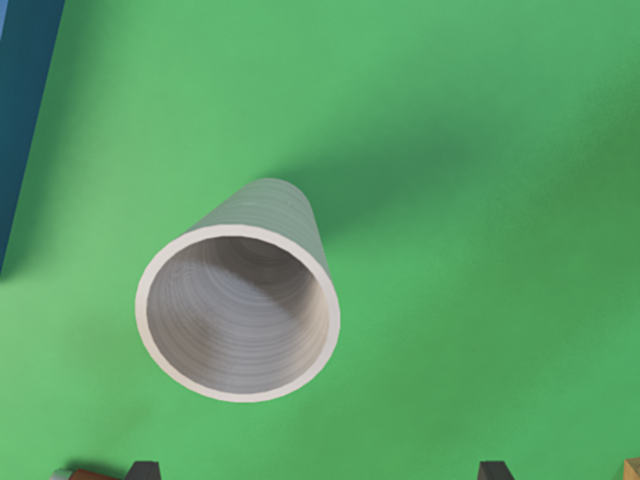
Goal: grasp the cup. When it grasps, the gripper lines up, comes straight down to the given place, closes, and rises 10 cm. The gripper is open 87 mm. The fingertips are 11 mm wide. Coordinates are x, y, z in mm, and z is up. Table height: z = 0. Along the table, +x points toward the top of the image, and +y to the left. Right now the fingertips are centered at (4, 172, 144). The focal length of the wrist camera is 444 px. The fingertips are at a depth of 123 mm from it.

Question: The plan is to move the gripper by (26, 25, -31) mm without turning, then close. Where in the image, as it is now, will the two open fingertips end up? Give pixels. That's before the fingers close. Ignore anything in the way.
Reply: (105, 331) and (378, 331)

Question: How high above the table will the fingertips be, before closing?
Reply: 113 mm

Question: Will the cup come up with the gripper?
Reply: No

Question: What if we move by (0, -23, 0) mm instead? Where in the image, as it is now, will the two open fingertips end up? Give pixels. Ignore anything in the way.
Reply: (246, 475) and (561, 475)
